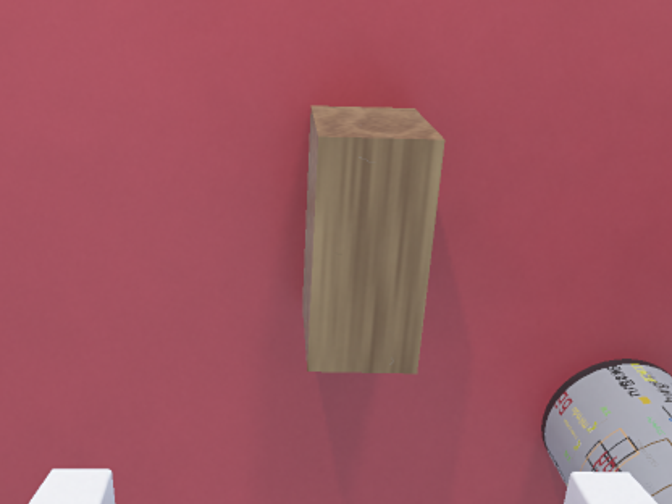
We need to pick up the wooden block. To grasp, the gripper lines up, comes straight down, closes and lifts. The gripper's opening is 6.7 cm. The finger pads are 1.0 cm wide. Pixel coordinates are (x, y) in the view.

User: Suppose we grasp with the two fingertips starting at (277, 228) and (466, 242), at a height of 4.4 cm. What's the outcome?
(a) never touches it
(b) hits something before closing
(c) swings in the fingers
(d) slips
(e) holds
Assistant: e
